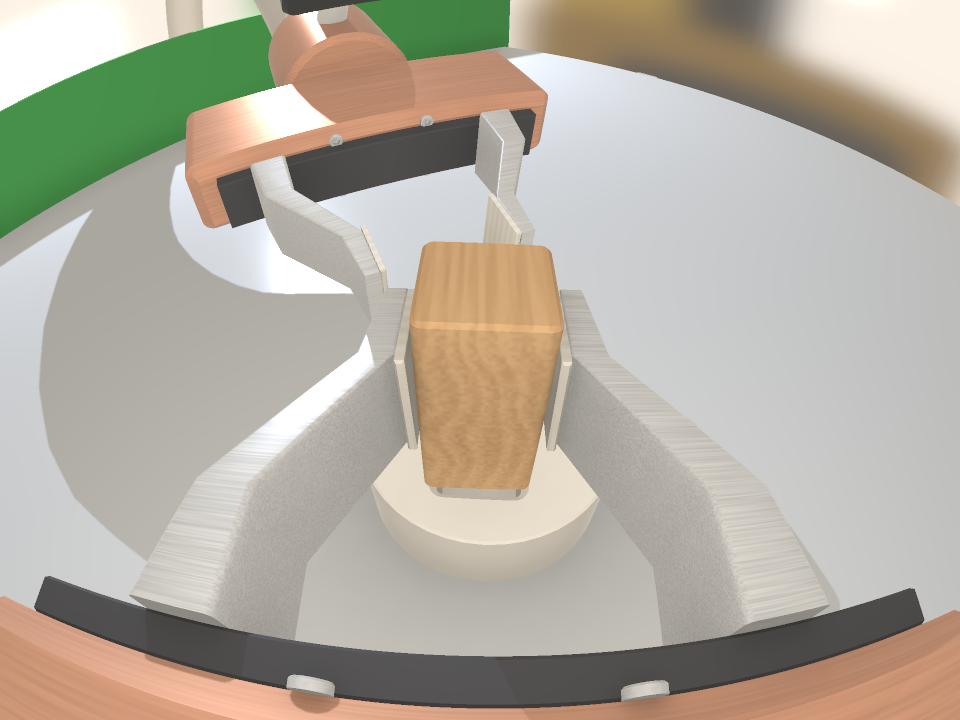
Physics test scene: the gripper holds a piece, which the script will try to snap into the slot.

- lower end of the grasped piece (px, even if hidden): [477, 446]
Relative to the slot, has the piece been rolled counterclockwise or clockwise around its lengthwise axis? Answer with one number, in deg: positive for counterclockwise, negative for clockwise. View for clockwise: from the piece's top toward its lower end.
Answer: 2
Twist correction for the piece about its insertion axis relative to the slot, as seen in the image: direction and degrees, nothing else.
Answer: clockwise 2°
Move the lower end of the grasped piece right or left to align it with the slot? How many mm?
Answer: 1 mm right
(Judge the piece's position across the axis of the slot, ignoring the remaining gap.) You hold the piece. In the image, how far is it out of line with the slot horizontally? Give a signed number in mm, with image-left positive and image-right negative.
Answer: +1 mm
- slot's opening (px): [480, 457]
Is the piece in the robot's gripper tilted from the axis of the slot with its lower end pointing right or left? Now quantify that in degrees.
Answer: 1° left
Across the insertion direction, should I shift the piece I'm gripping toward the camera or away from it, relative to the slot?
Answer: I should shift it away from the camera.
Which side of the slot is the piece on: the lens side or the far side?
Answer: the lens side
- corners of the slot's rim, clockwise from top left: [443, 422], [521, 426], [521, 494], [435, 490]
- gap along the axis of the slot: 25 mm
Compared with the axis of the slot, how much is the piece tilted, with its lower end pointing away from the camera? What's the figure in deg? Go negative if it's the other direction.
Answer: 1
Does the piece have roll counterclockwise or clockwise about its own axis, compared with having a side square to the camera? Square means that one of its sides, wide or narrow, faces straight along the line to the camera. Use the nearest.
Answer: counterclockwise
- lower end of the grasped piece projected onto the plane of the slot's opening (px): [476, 498]
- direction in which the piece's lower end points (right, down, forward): [-0.03, 0.70, 0.71]
